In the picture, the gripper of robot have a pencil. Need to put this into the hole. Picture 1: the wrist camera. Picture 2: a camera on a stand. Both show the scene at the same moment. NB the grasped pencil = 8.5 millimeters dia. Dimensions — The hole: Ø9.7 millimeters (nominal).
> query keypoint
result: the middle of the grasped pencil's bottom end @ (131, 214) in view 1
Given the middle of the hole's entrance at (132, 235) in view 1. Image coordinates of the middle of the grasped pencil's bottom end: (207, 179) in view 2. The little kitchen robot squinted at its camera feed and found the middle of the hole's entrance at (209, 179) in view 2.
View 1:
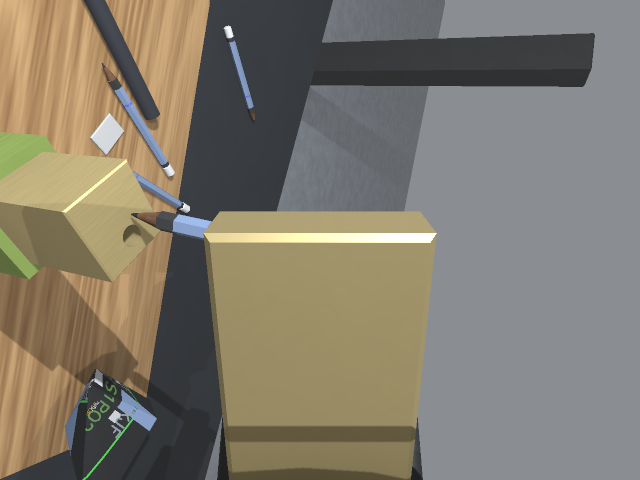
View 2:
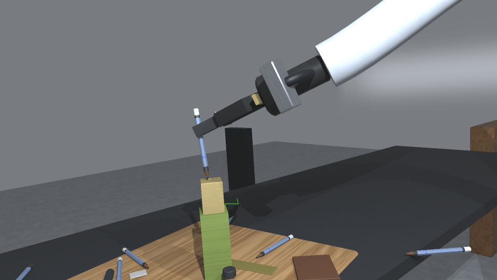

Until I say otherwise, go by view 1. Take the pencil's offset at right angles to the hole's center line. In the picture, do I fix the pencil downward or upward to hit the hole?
Fix it downward in the picture.

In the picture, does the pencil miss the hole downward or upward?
It misses upward in the picture.

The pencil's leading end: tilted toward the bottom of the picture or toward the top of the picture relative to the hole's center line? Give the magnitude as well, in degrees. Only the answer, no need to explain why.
Up, 3°

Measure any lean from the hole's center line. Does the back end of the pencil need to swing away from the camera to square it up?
No

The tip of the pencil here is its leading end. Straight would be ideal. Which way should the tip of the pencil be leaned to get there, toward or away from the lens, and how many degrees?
Away from the lens, 11°

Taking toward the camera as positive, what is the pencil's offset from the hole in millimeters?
4.1 mm

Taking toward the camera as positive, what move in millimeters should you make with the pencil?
-4.1 mm
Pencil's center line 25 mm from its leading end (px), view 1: (185, 226)
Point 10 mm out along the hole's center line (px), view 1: (150, 239)
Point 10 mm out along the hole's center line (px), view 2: (209, 173)
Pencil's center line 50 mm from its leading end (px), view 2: (202, 149)
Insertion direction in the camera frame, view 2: [0.06, 0.99, 0.12]
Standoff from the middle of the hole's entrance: 1.9 mm
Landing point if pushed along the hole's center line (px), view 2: (207, 180)
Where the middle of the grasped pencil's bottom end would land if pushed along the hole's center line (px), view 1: (128, 213)

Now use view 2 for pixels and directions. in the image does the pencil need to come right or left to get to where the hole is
right
